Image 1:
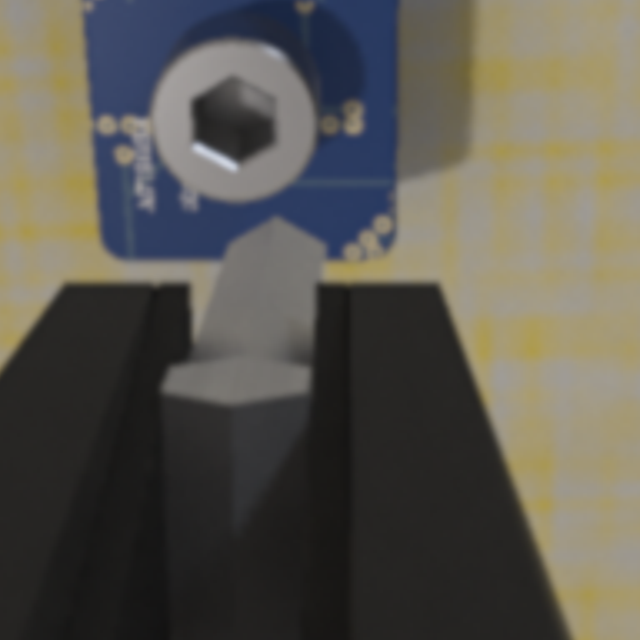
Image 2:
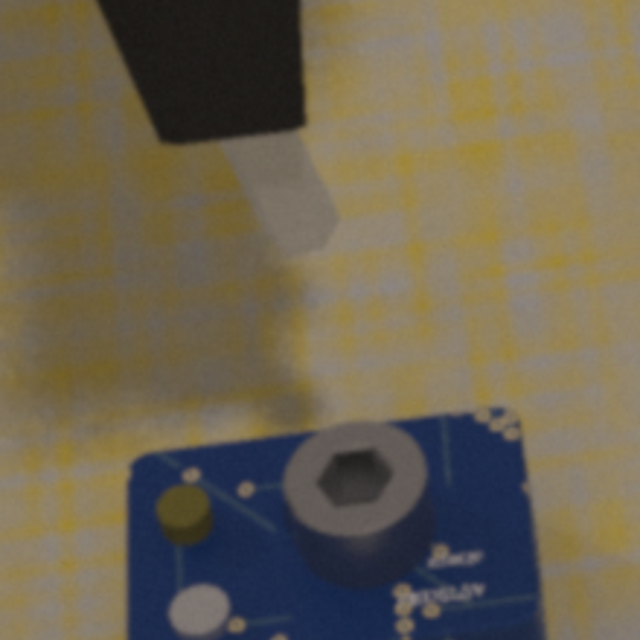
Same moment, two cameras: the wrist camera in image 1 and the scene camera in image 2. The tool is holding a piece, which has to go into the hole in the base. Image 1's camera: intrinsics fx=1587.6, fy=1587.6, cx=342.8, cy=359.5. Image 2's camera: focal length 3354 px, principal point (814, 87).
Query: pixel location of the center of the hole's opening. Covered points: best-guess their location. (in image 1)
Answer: (234, 123)
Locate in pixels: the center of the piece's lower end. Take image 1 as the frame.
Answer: (277, 268)
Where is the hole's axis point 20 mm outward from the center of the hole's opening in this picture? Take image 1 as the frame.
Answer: (219, 197)
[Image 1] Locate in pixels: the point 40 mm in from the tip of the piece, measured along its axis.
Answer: (240, 448)
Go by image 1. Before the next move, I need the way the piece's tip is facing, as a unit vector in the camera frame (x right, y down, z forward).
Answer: [0.01, -0.28, 0.96]
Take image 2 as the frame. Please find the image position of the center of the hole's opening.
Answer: (354, 475)
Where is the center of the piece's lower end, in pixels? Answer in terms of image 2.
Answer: (305, 230)
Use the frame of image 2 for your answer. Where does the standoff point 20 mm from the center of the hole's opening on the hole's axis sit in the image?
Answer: (331, 364)
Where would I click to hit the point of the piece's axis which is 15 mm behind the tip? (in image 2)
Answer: (260, 140)
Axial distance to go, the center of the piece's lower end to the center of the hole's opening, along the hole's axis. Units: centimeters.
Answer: 3.62 cm
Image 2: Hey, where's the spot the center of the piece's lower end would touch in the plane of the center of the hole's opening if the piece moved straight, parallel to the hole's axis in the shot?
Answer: (349, 437)
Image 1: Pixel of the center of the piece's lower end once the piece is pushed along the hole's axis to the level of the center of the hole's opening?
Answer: (291, 119)
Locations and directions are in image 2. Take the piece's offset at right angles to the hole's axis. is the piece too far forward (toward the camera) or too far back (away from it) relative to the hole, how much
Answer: too far back, 5.5 mm
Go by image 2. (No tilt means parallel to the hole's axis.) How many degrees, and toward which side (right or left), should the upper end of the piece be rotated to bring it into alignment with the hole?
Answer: 10° to the right
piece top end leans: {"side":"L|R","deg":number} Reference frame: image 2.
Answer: {"side":"L","deg":10}
